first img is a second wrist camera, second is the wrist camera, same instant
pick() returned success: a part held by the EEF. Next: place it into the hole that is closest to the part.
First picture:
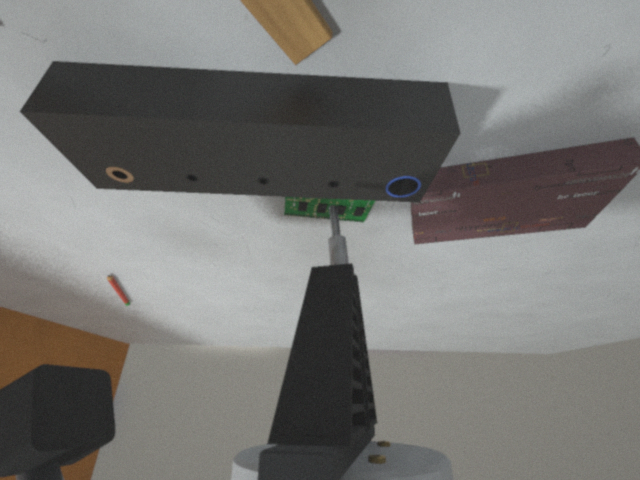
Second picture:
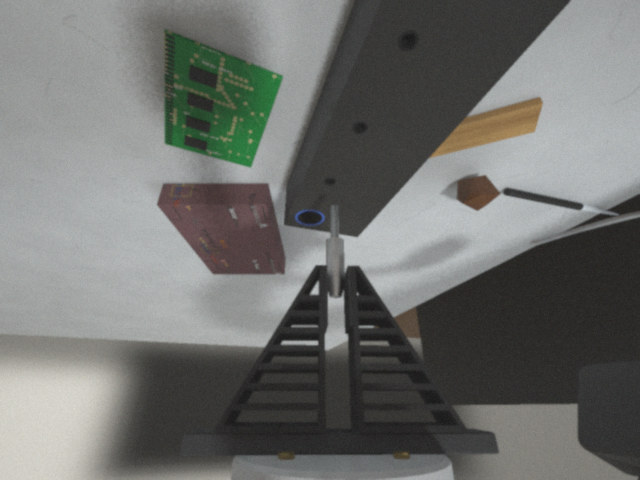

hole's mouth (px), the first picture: [333, 184]
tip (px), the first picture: [333, 206]
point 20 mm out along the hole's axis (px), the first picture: [333, 218]
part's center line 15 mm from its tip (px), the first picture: [336, 233]
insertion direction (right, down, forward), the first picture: [0.02, -0.89, 0.46]
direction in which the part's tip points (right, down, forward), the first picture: [-0.07, -0.88, 0.47]
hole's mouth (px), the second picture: [330, 181]
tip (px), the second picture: [334, 205]
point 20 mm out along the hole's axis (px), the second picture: [330, 215]
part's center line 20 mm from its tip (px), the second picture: [334, 244]
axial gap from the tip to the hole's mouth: 14 mm
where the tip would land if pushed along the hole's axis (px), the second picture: [333, 181]
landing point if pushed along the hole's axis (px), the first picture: [333, 182]
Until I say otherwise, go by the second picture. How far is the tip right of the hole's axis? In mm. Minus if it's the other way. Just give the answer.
2
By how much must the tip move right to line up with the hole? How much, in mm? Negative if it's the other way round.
-2
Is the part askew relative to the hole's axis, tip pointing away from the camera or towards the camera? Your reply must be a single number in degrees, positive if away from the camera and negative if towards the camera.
-5
